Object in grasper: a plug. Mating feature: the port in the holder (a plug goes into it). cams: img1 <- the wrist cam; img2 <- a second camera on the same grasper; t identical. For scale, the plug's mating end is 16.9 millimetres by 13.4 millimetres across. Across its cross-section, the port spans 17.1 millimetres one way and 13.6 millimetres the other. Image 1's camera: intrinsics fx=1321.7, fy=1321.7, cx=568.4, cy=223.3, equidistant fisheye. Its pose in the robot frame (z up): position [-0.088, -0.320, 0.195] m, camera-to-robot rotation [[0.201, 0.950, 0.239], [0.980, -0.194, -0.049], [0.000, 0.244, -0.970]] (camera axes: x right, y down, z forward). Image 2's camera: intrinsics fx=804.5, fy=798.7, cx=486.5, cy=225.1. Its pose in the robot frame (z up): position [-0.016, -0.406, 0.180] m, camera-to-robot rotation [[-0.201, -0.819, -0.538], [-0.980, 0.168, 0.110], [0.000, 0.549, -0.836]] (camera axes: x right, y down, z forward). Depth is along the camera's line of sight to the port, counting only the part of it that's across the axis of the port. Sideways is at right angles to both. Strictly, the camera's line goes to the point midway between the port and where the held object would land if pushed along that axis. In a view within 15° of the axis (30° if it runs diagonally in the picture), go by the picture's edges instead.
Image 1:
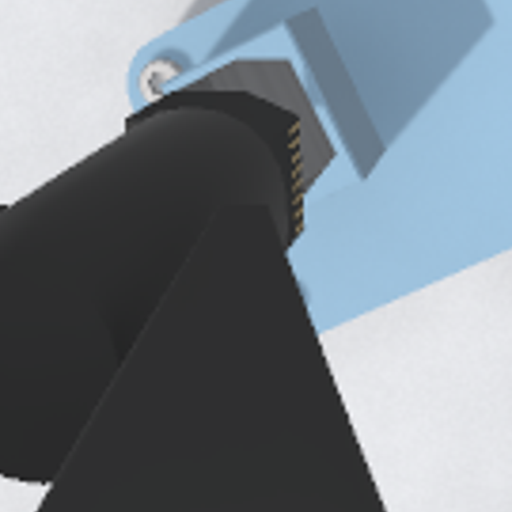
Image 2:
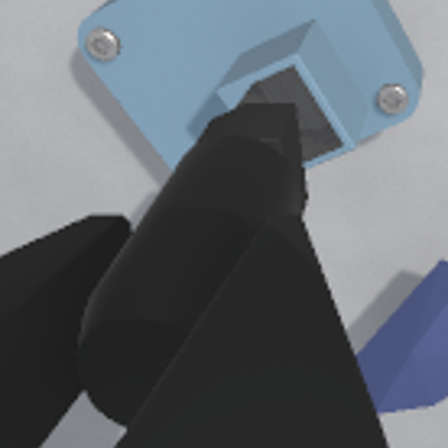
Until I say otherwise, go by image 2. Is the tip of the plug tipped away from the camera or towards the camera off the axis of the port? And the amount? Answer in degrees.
Away, 3 deg

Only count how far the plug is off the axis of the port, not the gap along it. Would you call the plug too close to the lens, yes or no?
Yes

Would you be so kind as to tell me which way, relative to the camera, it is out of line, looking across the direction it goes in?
Toward the camera

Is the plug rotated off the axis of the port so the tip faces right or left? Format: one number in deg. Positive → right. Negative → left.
-1

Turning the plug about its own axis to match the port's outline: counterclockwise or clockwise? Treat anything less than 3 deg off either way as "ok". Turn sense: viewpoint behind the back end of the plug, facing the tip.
Counterclockwise

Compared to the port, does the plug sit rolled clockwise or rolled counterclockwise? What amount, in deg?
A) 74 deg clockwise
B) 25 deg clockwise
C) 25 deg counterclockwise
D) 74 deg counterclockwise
B

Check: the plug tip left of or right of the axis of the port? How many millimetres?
Left, 1.6 mm

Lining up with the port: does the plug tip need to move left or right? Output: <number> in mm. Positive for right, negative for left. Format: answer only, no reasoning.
+1.6

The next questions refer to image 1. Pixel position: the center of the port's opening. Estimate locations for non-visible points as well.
x=260, y=132

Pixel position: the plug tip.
x=238, y=172

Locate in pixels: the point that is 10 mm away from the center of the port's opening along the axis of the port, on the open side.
x=238, y=149

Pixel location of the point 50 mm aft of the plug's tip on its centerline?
x=42, y=354

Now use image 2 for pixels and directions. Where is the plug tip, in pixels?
x=260, y=152

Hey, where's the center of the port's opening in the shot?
x=286, y=121

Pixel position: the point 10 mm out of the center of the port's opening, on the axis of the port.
x=273, y=147

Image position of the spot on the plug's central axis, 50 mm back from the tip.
x=162, y=356

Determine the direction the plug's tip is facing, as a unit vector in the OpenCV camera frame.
[-0.03, -0.52, 0.86]

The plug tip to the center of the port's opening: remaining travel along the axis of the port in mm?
14.4 mm

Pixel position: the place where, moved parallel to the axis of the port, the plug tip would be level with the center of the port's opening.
x=279, y=113

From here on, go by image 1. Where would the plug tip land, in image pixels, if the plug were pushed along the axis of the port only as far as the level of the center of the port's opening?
x=269, y=145
